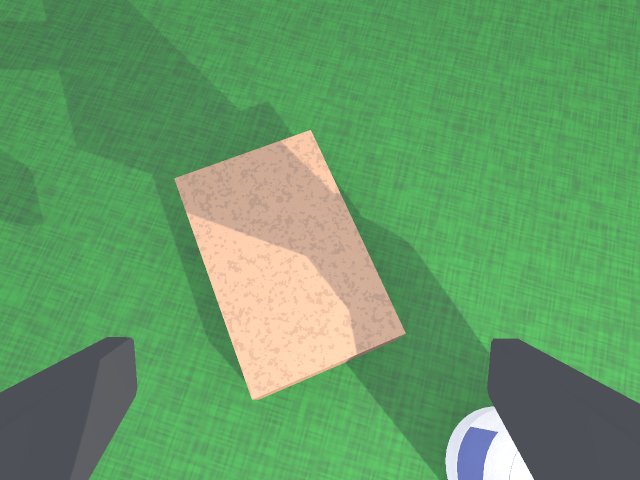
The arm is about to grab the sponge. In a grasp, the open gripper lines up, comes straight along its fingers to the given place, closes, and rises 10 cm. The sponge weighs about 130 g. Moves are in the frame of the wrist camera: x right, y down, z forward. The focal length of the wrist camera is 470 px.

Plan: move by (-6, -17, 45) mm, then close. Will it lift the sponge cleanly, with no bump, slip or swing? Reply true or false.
false

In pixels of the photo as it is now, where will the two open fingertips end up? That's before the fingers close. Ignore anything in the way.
(166, 286) and (428, 287)
